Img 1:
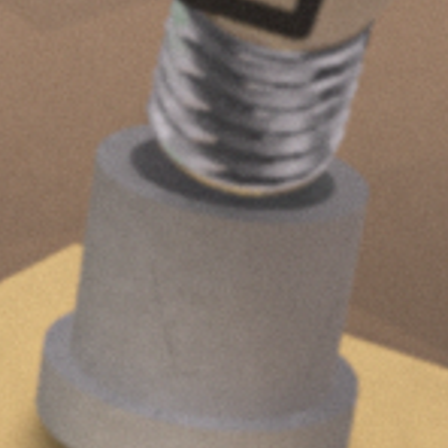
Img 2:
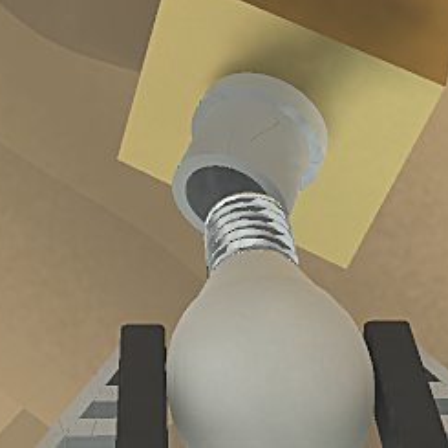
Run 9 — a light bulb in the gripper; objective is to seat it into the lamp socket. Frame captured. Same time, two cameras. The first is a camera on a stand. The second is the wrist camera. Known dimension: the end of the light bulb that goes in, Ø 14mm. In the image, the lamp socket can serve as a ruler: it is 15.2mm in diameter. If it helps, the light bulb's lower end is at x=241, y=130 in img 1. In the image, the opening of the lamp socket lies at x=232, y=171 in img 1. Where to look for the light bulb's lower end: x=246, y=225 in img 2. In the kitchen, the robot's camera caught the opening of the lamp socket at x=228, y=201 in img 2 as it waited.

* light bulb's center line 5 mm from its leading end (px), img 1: x=255, y=75
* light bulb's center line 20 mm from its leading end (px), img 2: x=260, y=319
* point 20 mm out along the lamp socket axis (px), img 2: x=186, y=294
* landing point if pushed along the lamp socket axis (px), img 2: x=255, y=205
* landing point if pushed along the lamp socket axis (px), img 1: x=231, y=193
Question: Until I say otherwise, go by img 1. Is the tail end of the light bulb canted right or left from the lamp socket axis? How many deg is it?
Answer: 4° right
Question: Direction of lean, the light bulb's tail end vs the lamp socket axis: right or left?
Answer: right
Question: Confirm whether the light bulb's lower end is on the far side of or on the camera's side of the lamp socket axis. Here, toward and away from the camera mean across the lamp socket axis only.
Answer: camera's side
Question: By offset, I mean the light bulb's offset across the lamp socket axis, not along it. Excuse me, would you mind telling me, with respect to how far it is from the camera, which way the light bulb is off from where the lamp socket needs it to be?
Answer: Too near the camera
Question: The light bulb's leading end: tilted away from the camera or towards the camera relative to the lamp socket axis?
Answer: away
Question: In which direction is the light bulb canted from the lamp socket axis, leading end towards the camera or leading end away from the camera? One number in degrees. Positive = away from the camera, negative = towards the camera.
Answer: 23
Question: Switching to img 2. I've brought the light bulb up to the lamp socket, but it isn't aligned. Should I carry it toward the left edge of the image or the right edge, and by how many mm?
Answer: The left edge, 4.2 mm
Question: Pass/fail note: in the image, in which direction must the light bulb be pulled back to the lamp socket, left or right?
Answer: Left
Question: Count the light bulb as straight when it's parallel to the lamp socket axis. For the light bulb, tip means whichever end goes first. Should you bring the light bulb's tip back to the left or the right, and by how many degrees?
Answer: The right, 19°
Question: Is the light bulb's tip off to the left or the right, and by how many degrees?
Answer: The left, 19°
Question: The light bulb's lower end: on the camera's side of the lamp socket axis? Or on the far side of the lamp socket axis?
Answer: camera's side
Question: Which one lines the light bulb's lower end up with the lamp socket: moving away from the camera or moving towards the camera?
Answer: away
